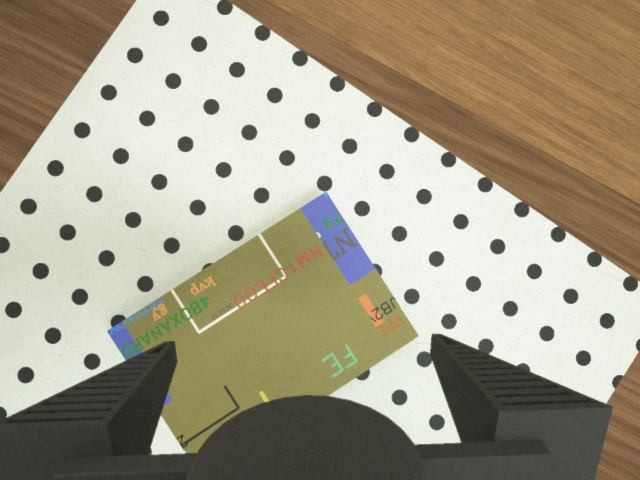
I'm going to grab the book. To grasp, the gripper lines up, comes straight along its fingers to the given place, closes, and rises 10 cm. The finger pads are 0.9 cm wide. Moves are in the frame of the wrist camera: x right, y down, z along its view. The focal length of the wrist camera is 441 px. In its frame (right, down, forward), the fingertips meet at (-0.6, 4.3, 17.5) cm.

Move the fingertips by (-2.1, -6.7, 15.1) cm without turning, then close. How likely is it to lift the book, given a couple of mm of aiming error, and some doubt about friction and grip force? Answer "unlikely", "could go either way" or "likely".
unlikely

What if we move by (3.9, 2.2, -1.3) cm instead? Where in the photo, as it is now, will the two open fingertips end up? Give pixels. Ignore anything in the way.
(271, 421) and (544, 411)

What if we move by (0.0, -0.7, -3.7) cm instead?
(137, 357) and (459, 348)

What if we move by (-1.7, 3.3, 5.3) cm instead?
(175, 389) and (371, 383)
